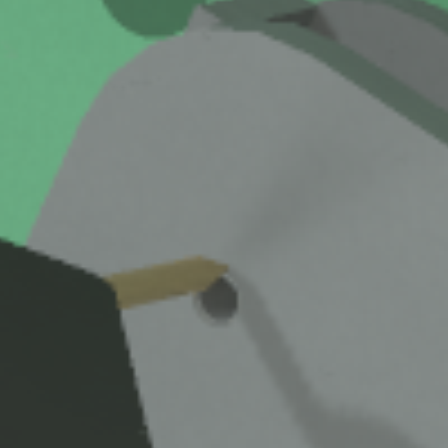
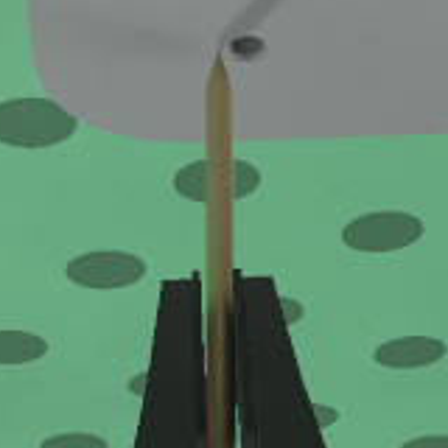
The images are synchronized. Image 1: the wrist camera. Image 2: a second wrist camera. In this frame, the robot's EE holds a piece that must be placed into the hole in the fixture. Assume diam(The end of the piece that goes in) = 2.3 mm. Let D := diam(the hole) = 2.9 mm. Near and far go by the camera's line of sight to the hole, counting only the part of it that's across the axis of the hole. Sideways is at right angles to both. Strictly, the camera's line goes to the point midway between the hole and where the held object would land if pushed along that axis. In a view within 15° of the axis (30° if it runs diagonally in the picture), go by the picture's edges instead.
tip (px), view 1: [226, 267]
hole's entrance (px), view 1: [216, 299]
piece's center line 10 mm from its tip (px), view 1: [144, 286]
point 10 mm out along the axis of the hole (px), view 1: [138, 332]
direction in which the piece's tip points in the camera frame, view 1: [0.56, 0.07, 0.82]
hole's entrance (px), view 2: [247, 49]
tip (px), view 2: [218, 53]
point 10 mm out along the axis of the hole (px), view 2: [255, 151]
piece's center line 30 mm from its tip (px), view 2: [221, 410]
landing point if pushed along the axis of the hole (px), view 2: [218, 52]
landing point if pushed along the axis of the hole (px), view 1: [227, 266]
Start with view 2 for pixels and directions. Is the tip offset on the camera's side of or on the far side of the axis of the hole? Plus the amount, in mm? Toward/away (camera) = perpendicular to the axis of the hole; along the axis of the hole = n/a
far side, 0.1 mm
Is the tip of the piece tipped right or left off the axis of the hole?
right
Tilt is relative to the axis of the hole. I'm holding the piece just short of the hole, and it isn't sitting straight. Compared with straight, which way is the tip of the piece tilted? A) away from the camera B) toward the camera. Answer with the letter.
B
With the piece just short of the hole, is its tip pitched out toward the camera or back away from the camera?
Out toward the camera
